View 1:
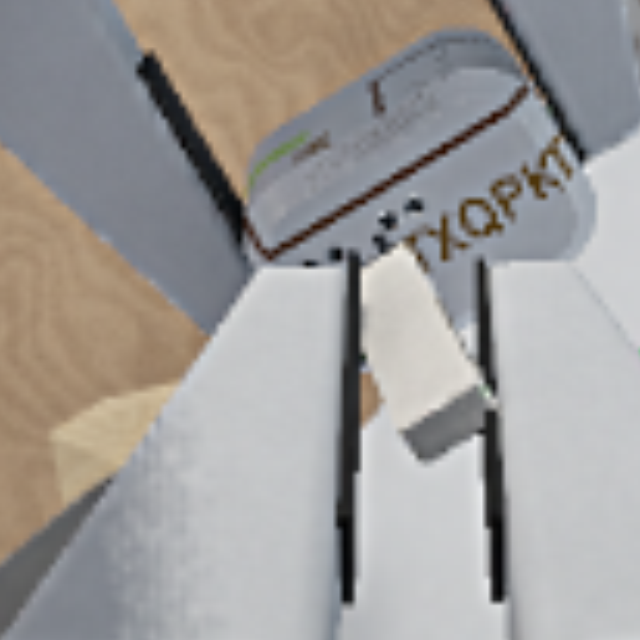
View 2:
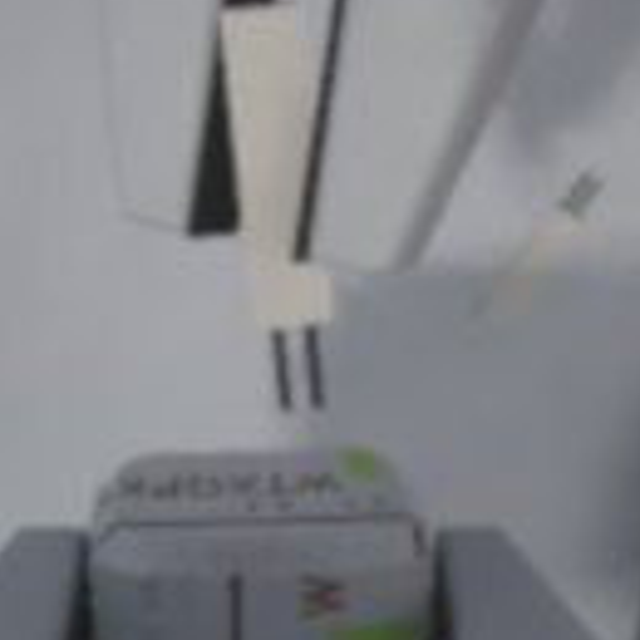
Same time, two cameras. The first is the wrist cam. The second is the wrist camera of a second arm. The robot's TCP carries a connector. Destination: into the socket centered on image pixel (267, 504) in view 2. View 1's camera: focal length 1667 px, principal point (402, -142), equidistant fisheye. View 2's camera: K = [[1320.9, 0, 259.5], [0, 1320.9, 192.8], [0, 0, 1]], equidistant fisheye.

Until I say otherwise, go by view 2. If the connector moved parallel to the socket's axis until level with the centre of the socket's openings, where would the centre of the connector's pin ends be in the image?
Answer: (301, 519)

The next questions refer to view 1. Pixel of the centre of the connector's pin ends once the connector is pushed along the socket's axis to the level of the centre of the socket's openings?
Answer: (358, 203)

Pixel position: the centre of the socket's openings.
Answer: (402, 214)

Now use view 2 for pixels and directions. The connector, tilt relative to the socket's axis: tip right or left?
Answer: Right

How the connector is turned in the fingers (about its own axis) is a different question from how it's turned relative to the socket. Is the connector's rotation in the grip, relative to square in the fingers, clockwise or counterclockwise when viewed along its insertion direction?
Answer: Counterclockwise

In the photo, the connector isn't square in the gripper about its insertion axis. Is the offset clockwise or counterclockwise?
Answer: Counterclockwise

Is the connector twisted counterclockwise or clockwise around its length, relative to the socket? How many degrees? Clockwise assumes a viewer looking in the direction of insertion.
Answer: Unclear from this view: probably between 6.0° clockwise and 32.0° counterclockwise. I'd look again from closer, or from another side.

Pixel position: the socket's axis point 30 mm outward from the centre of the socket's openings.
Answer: (266, 153)

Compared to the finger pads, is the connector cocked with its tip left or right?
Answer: Right

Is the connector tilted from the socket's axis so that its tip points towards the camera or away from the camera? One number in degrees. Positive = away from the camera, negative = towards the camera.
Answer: -1.7

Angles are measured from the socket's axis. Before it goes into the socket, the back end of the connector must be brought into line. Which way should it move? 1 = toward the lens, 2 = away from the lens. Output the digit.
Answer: 1

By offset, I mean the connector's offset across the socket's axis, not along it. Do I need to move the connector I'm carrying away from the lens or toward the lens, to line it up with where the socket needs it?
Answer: I need to move it away from the lens.

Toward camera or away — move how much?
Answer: 3 mm away from the camera.

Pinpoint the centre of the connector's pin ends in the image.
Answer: (302, 408)

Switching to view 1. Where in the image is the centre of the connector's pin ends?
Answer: (366, 247)

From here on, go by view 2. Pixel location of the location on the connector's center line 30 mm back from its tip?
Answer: (262, 29)

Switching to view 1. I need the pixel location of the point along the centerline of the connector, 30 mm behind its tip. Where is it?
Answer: (445, 412)

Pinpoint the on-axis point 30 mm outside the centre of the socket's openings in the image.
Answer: (439, 368)

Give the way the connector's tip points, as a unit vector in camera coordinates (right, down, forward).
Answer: [-0.19, -0.13, 0.97]
